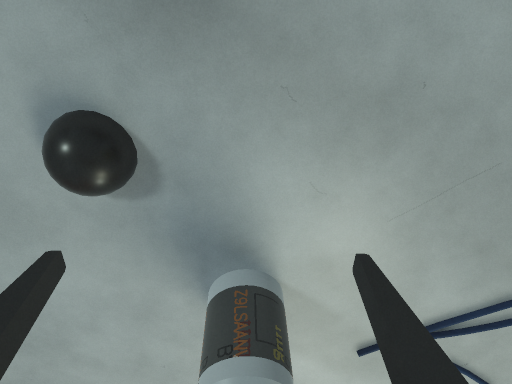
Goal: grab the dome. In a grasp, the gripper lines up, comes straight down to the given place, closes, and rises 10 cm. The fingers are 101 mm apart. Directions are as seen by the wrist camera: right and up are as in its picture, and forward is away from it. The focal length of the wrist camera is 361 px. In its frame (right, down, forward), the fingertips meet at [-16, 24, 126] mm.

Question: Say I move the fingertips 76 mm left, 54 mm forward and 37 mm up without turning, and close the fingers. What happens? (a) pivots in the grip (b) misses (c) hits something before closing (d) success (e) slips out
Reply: e

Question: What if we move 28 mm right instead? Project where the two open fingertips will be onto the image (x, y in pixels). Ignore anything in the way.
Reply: [144, 258] and [431, 261]

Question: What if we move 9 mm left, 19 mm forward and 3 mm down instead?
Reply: [66, 257] and [319, 259]

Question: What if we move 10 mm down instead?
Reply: [63, 286] and [354, 288]

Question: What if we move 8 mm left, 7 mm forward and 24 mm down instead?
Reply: [52, 320] and [328, 321]

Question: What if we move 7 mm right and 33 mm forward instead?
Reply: [120, 244] and [350, 247]

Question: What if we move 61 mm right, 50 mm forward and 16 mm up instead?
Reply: [246, 206] and [450, 209]

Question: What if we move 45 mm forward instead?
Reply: [115, 240] and [328, 243]

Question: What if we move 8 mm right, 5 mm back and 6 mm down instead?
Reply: [79, 280] and [382, 282]
